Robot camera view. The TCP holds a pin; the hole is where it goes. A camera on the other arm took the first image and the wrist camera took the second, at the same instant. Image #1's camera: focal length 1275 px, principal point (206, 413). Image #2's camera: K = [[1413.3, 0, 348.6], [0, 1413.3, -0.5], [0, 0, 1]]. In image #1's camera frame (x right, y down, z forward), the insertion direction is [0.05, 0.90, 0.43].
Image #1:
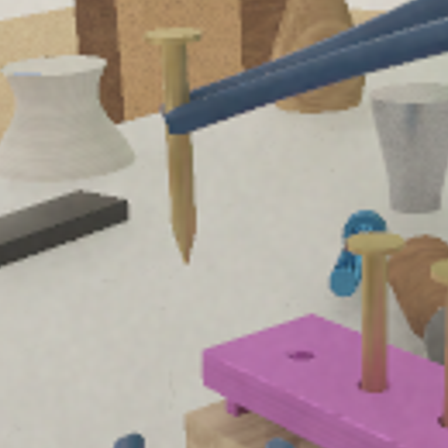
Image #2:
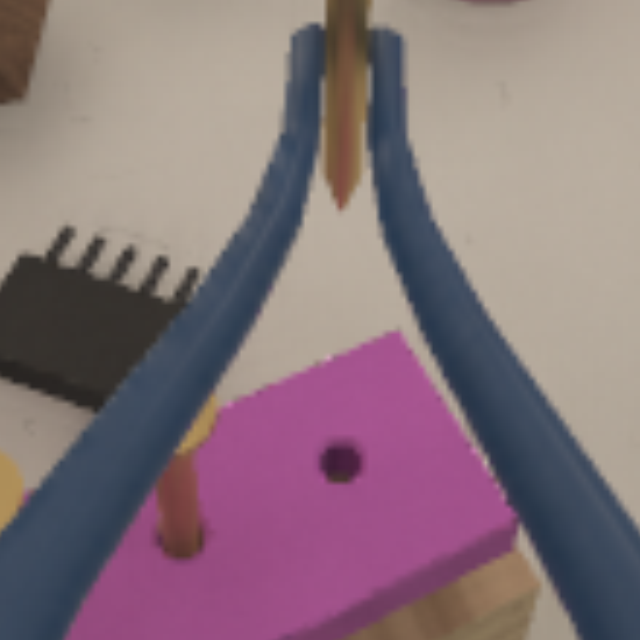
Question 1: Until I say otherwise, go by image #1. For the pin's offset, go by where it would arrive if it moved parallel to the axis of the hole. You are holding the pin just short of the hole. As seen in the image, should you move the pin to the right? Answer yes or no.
Yes
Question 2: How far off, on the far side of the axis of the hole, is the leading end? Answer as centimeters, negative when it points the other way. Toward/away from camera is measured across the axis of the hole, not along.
-0.36
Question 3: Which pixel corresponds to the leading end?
(186, 264)
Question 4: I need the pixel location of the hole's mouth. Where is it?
(301, 353)
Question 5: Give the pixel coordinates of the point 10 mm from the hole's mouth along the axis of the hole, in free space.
(300, 299)
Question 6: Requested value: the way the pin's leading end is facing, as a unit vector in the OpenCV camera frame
[0.05, 0.90, 0.43]
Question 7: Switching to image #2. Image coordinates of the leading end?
(341, 209)
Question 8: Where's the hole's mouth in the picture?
(340, 460)
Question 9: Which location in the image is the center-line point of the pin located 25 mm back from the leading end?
(347, 46)
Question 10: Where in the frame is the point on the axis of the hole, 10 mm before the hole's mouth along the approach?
(342, 411)
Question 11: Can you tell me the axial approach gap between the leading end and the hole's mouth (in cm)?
1.84 cm
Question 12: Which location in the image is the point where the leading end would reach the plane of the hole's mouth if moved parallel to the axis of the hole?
(338, 307)
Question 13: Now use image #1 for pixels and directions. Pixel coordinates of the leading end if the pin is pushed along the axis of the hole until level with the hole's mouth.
(192, 366)
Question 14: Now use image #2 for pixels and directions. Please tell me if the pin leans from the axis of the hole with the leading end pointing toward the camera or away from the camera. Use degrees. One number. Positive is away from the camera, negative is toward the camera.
0
